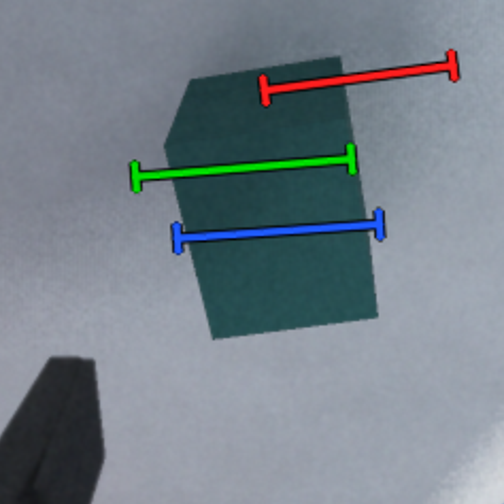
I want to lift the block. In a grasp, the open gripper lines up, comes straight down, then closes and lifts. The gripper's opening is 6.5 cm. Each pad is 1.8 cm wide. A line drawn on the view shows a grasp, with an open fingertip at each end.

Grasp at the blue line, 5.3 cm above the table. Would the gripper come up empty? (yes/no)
no
